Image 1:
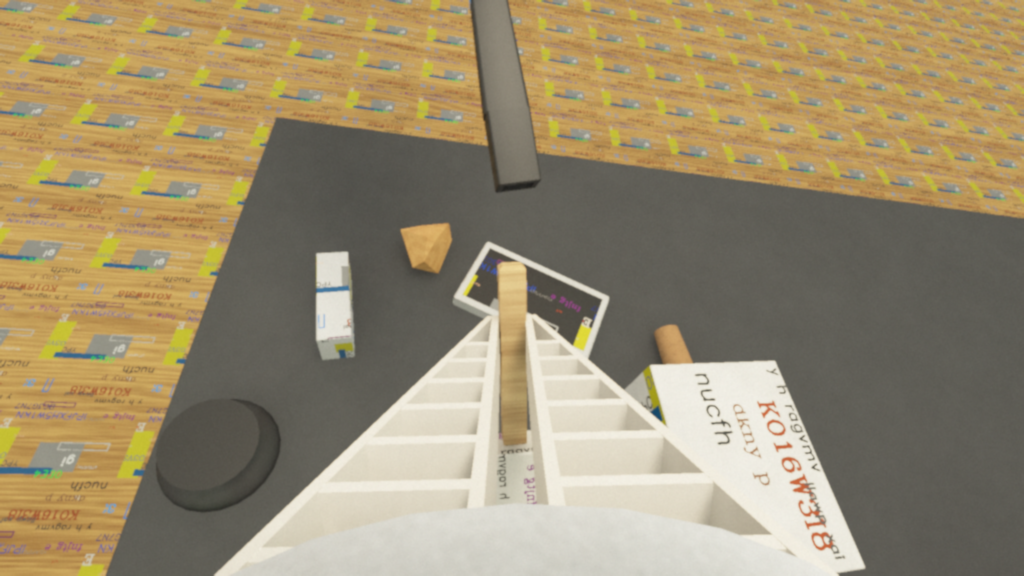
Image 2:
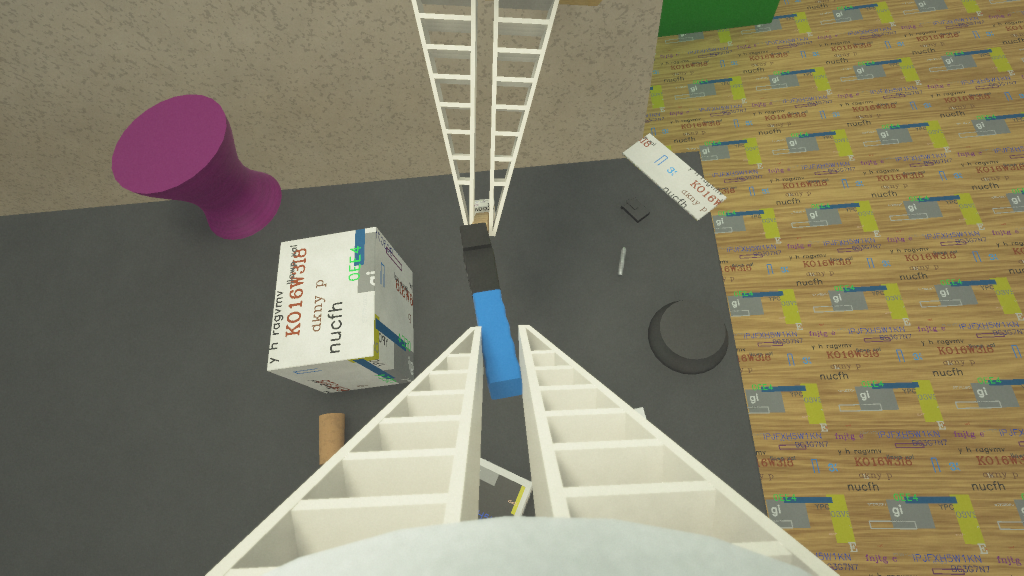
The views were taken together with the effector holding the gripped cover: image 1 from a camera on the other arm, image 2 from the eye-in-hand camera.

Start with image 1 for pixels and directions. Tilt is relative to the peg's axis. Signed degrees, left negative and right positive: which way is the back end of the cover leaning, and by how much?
-8°
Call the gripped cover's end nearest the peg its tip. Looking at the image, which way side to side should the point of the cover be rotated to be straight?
Left
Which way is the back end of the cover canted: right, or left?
It's canted left.
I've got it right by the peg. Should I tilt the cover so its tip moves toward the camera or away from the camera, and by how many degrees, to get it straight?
Tip away from the camera, 19°
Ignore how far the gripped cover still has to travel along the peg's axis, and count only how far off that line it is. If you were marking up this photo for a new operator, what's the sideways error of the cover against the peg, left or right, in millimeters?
Right, 2.2 mm
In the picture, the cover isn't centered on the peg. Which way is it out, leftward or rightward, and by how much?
Rightward, 2.2 mm
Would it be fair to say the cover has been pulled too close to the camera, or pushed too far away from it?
pulled
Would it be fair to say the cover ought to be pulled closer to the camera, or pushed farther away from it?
pushed
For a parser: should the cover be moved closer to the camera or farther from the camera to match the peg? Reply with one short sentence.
It should be moved farther from the camera.
